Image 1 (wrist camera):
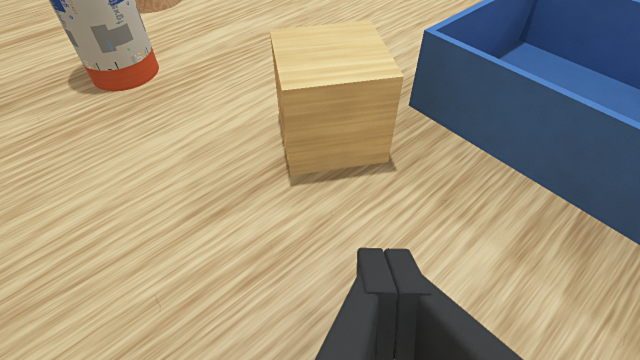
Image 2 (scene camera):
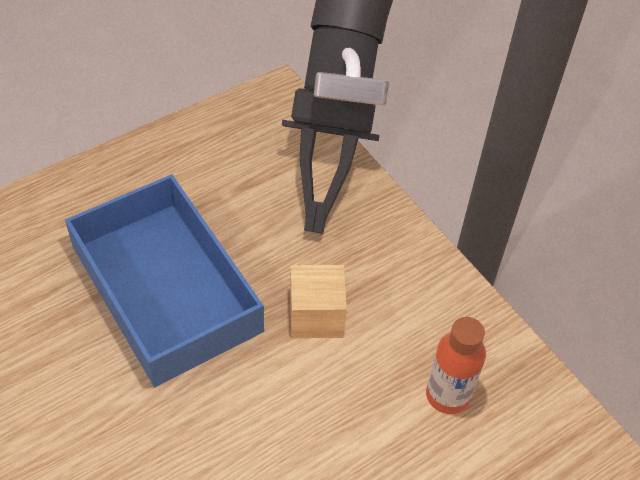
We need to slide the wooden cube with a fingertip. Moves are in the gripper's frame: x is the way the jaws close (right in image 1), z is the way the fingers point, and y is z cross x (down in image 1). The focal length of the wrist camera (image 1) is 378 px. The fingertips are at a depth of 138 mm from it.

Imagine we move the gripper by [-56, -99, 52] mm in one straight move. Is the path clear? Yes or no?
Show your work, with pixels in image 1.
Path of the gripper's tip: [382, 278] to [250, 16]
Height above the table: 13 mm to 63 mm
After 69 mm, a finger hits the wooden cube at [283, 93].
Answer: No
